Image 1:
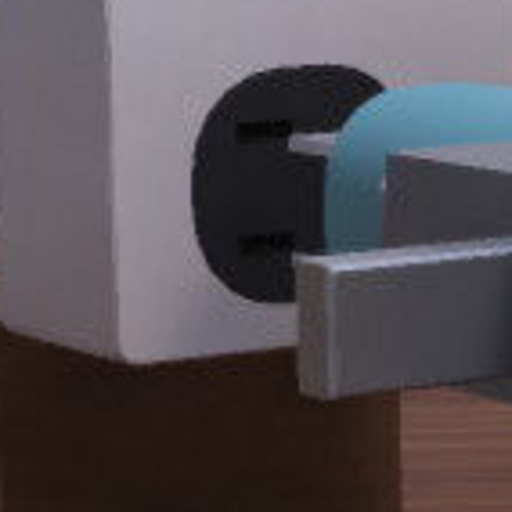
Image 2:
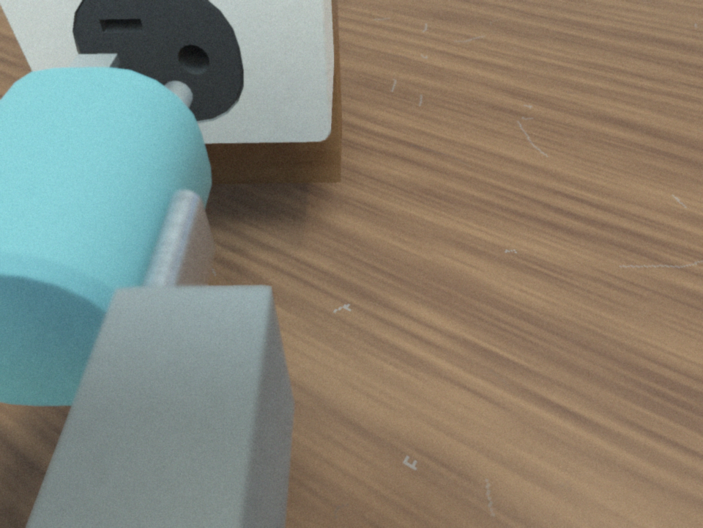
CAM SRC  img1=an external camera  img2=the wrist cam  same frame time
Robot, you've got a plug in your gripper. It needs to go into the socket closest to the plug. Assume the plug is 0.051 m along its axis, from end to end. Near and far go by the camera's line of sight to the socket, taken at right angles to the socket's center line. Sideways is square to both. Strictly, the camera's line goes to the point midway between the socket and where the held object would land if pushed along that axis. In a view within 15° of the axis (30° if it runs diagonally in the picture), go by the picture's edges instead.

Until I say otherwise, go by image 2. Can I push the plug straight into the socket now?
Yes. It's lined up and straight, so push it straight in.
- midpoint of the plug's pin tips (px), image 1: (353, 194)
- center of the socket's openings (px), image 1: (304, 184)
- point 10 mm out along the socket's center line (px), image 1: (351, 192)
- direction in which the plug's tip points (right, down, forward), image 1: [-0.48, -0.04, 0.88]
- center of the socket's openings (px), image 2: (161, 60)
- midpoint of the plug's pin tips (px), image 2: (143, 93)
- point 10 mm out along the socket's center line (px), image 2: (147, 88)
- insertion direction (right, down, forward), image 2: [-0.01, -0.73, 0.68]
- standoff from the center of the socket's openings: 11 mm
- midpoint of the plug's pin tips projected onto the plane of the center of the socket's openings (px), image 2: (159, 60)
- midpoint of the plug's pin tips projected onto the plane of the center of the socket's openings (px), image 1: (301, 185)
